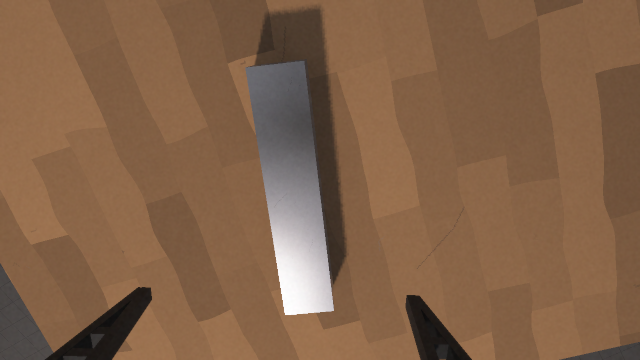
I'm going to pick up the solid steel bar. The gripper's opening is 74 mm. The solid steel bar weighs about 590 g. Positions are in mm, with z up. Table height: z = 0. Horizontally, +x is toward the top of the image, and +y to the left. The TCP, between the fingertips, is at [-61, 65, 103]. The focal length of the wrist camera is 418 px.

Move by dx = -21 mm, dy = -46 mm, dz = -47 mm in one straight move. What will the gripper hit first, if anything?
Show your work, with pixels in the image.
Path of the gripper's tip: [278, 297] to [404, 276]
Height above the table: 103 mm to 56 mm
Nothing is in the way.
Answer: Nothing
